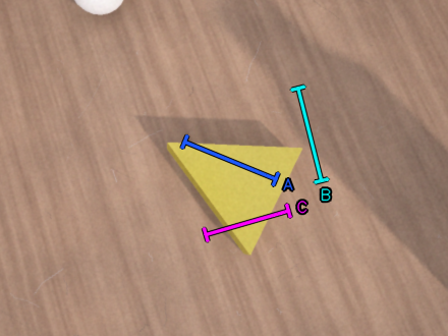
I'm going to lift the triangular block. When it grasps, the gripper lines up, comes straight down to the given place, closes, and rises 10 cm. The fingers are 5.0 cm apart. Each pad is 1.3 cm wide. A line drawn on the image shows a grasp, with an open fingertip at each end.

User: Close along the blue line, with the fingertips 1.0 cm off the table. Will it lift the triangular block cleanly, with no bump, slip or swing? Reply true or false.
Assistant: false
